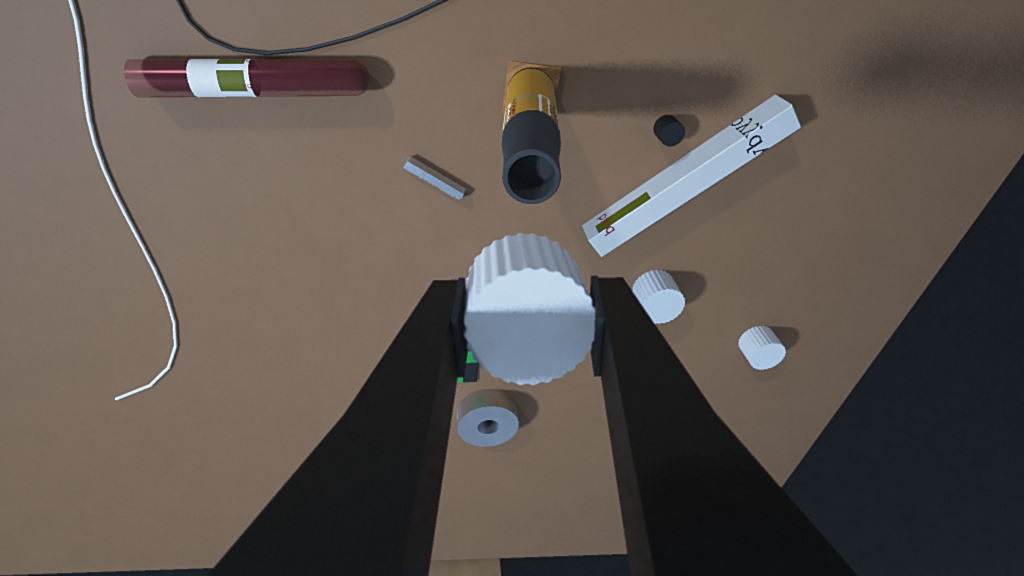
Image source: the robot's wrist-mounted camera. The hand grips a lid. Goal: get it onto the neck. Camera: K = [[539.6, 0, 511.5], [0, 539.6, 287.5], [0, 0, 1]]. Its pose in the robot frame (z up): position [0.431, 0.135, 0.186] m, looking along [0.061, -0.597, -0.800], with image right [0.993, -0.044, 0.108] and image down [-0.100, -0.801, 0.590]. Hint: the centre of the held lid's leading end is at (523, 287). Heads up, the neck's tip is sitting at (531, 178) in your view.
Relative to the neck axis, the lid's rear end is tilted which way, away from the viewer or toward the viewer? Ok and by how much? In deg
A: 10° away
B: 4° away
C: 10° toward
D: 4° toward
C

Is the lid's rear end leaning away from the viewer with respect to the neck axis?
No

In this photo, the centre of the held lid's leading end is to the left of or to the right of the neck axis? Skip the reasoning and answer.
Left

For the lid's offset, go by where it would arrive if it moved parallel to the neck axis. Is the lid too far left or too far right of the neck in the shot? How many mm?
Left, 2.5 mm

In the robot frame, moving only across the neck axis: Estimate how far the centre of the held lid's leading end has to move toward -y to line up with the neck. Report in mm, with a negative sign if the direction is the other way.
+9.0

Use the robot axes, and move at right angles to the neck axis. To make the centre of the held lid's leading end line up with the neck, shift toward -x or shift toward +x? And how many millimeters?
+x, 2.2 mm

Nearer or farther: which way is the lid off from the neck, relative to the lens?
Nearer

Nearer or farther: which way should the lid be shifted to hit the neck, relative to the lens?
Farther

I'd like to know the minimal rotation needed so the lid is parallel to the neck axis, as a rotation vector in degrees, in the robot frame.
[10, -5, 1]

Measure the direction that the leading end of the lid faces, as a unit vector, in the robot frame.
[0.04, -0.20, -0.98]

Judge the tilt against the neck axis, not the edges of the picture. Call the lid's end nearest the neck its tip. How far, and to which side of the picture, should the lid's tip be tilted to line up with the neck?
5° to the right

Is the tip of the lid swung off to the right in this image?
No.
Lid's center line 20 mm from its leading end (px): (530, 324)
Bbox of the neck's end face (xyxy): [503, 150, 559, 203]
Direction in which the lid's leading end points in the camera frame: [-0.06, -0.43, 0.90]
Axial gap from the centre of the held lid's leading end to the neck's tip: 89.9 mm
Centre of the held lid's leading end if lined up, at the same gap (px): (532, 314)
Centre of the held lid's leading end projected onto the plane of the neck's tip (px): (525, 157)
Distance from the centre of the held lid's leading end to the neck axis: 9.3 mm
